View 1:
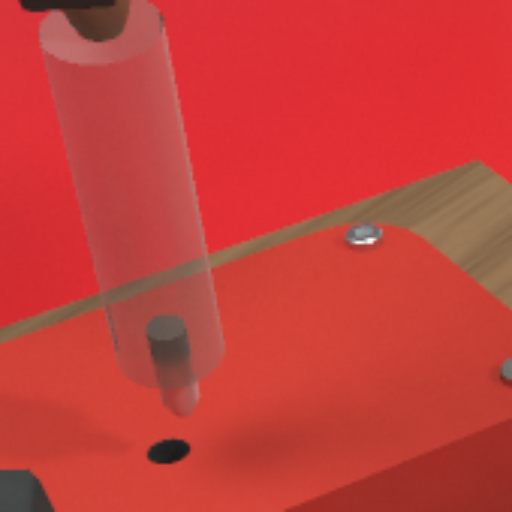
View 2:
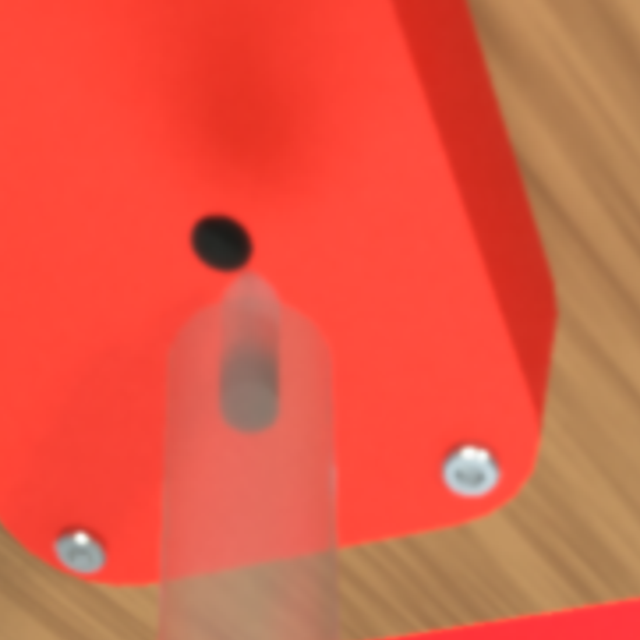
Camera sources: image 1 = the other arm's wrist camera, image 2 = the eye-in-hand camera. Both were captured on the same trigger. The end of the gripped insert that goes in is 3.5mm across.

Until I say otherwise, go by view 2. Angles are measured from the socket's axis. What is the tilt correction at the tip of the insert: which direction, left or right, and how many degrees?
Right, 9.3°
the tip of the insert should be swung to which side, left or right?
right
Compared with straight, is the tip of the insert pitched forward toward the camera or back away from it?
The tip is pitched back away from the camera.
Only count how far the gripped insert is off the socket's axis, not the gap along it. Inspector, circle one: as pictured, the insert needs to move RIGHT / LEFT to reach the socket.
Left
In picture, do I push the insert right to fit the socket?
No
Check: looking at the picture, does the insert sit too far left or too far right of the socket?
Too far right
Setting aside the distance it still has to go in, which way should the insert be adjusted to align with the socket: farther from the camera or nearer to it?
Farther
